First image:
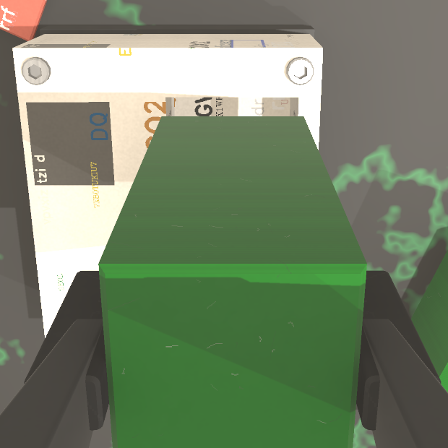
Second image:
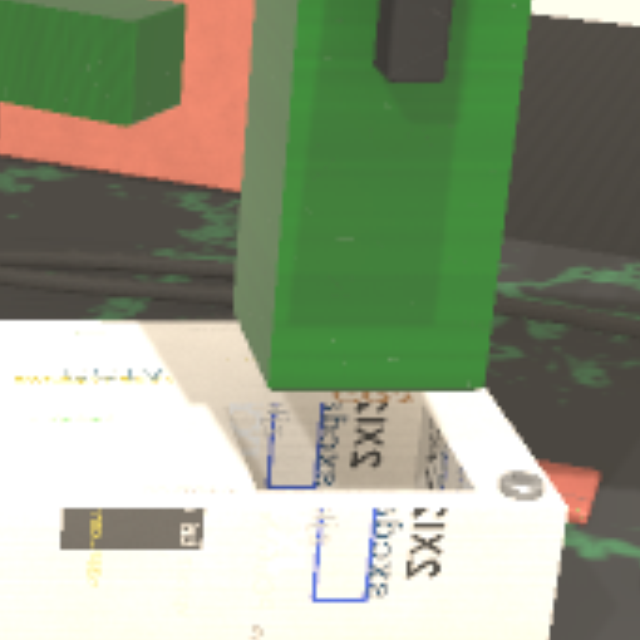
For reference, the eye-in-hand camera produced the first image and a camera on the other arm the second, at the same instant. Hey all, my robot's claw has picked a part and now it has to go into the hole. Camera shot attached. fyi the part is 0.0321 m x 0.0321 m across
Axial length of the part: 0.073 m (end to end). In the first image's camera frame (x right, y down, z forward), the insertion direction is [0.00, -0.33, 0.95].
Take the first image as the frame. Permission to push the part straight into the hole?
Yes. It's lined up and straight, so push it straight in.
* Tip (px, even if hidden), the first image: (232, 181)
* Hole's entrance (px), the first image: (232, 160)
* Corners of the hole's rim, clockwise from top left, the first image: (165, 97), (298, 97), (294, 219), (169, 219)
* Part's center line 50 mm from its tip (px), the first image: (232, 288)
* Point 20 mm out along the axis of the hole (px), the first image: (232, 187)
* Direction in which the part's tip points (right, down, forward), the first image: [0.00, -0.33, 0.94]
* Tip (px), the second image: (352, 352)
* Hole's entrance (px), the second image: (344, 445)
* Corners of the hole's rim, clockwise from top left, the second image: (222, 402), (422, 402), (477, 491), (256, 491)
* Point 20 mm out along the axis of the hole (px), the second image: (355, 326)
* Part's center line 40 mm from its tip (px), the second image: (376, 99)
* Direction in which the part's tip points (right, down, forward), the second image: [-0.02, 0.92, 0.39]
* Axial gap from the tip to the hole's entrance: 15.6 mm
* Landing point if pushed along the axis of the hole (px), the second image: (343, 445)
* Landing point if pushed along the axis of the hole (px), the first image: (232, 160)
